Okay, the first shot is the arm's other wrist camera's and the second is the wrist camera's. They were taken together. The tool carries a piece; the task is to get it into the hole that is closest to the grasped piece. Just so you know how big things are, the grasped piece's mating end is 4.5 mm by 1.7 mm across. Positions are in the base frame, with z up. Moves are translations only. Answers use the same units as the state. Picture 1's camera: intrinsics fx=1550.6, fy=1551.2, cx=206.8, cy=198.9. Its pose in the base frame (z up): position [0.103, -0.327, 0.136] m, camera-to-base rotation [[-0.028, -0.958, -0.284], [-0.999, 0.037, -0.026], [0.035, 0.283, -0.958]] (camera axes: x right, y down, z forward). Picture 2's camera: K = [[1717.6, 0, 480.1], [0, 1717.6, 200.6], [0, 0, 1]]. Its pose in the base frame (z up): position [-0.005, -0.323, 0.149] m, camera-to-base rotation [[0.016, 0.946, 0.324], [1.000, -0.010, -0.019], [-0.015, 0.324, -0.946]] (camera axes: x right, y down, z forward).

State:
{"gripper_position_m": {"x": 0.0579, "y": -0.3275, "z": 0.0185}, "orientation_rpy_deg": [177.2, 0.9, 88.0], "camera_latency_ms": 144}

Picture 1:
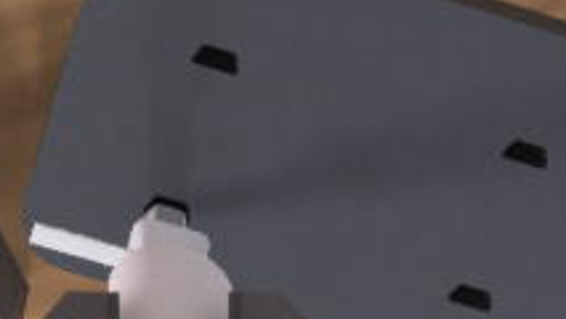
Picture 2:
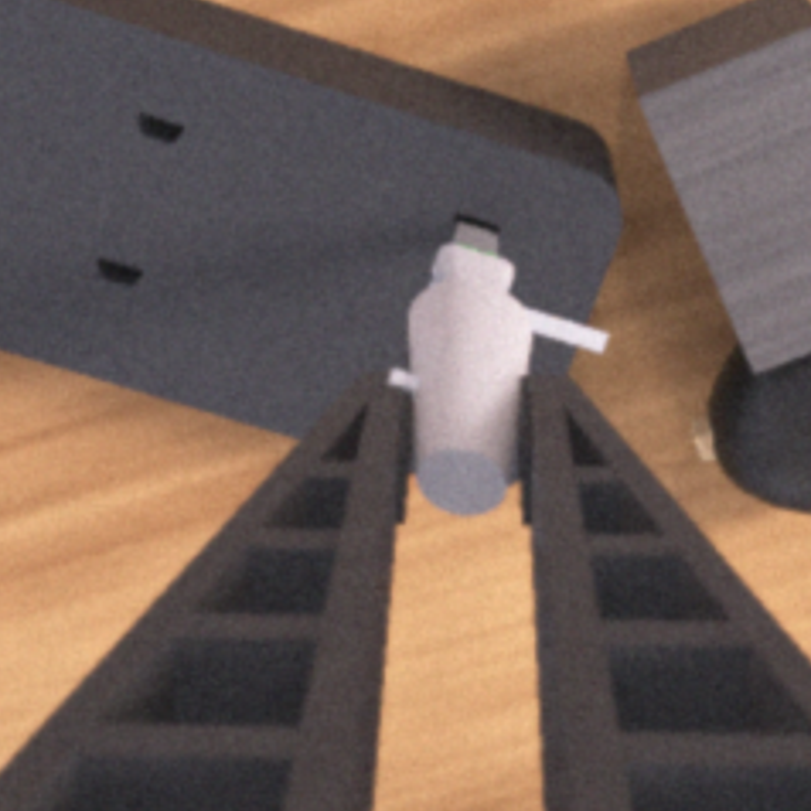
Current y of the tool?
-0.3275

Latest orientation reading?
[177.2, 0.9, 88.0]

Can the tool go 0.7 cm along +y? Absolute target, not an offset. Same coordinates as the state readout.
{"x": 0.0579, "y": -0.3205, "z": 0.0185}

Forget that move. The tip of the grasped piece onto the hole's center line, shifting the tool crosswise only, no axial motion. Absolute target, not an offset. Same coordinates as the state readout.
{"x": 0.0579, "y": -0.3276, "z": 0.0185}
